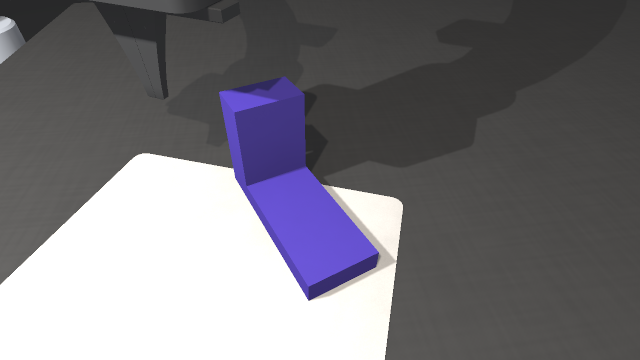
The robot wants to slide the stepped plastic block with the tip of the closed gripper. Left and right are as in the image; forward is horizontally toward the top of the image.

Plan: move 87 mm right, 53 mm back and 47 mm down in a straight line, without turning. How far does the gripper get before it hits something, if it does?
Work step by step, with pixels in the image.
Path of the gripper's tip: (158, 97) to (304, 218)
Height above the table: 69 mm to 22 mm
Nothing is in the way.
Answer: All the way
